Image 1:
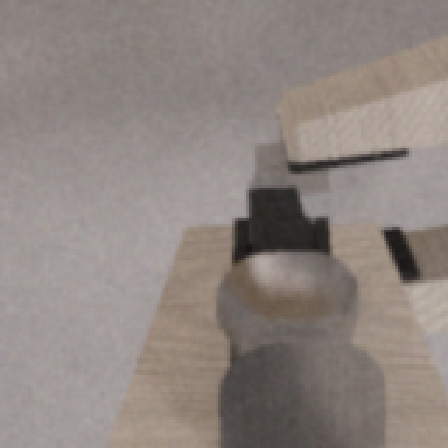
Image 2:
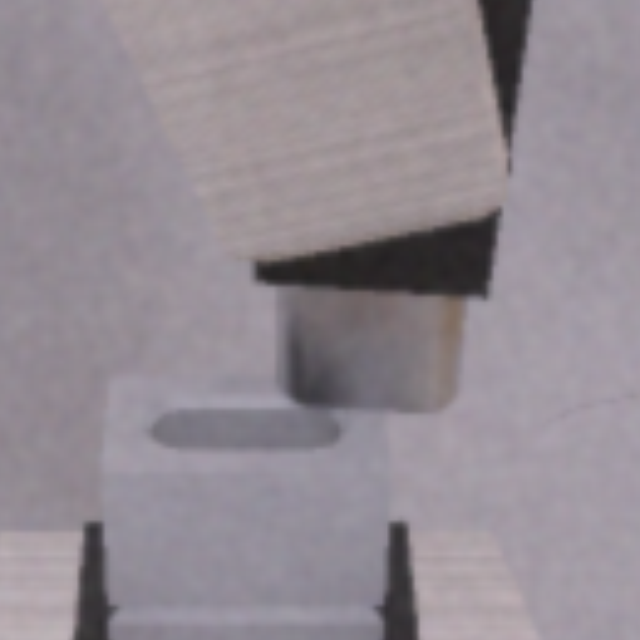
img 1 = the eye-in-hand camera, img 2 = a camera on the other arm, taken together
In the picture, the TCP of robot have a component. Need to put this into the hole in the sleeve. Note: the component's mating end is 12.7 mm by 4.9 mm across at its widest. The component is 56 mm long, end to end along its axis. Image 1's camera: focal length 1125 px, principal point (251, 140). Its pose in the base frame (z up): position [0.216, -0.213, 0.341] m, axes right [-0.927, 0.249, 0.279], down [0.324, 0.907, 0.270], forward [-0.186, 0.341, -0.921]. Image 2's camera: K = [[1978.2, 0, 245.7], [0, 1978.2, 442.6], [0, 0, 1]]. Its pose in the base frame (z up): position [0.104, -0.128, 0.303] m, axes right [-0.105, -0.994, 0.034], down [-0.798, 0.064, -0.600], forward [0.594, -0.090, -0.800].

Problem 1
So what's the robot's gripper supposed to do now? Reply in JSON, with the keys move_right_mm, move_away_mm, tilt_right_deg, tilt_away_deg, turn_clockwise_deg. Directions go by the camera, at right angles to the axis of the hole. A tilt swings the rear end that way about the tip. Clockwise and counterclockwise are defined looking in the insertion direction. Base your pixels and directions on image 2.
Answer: {"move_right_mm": -8.2, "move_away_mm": -3.8, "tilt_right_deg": 0, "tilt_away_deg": 4, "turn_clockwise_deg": -7}
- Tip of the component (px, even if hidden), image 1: (268, 208)
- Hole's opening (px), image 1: (300, 256)
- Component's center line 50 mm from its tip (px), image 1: (297, 407)
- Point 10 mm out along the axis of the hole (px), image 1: (302, 289)
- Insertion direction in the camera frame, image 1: [0.02, -0.36, 0.93]
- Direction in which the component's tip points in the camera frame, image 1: [-0.05, -0.34, 0.94]
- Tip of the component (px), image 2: (366, 389)
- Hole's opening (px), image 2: (246, 422)
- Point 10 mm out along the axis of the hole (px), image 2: (246, 295)
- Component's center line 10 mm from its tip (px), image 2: (373, 268)
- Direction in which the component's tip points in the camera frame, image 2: [0.00, 0.78, 0.63]
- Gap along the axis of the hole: 0.3 mm
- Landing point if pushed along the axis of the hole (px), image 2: (366, 393)
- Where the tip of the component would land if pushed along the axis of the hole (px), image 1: (268, 207)
